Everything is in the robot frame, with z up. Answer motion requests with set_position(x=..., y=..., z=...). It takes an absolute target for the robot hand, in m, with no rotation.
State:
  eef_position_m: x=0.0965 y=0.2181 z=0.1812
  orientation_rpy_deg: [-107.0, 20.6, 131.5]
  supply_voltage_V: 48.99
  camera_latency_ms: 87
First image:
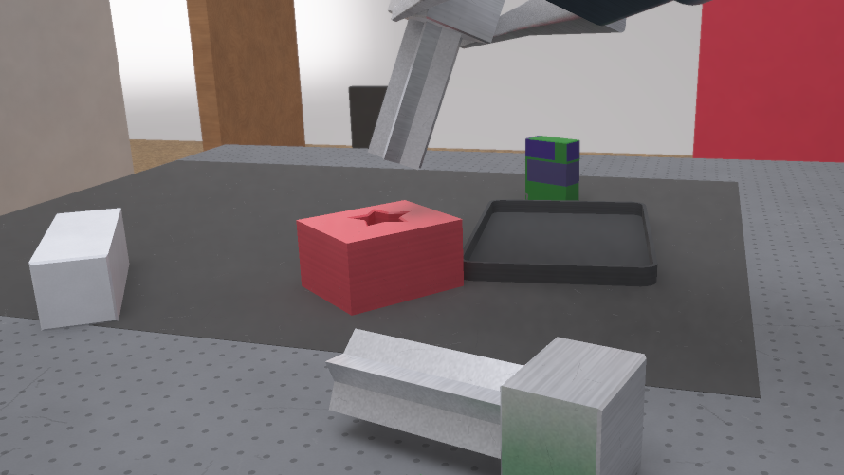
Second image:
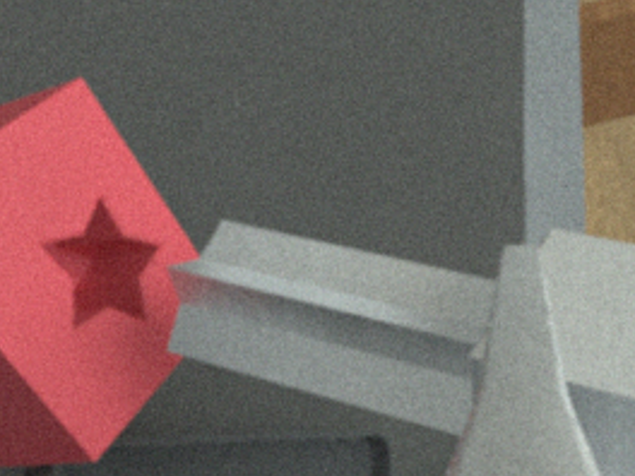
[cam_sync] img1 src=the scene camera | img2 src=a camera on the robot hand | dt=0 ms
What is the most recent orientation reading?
[-107.0, 20.6, 131.5]
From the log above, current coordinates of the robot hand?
x=0.0965 y=0.2181 z=0.1812
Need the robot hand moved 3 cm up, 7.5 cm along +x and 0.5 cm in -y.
set_position(x=0.1715, y=0.2131, z=0.2112)
